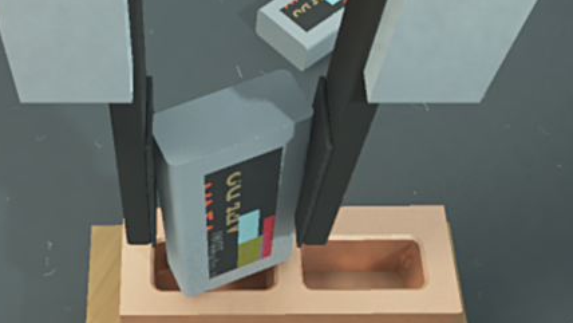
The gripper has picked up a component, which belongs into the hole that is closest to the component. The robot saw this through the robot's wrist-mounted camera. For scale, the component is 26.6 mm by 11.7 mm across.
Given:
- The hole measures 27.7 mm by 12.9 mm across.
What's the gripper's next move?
Tilt the component's tail end 2.6° to the right, pivoting on its leading end. Twist it 21.8° clockwise, as seen from its tail end. Shift the component 3 mm to the left and 1 mm toward the viewer. Then slide it straight in.
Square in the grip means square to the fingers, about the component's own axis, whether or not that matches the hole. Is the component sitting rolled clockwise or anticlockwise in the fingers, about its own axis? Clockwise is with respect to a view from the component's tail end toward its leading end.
Anticlockwise
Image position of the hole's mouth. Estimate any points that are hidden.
[213, 263]
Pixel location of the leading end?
[229, 257]
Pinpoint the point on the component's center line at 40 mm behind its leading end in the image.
[230, 143]
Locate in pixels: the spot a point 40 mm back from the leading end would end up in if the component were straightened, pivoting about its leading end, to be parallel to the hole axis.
[240, 146]
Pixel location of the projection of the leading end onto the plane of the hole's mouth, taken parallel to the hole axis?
[229, 260]
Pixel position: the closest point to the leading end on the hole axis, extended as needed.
[213, 261]
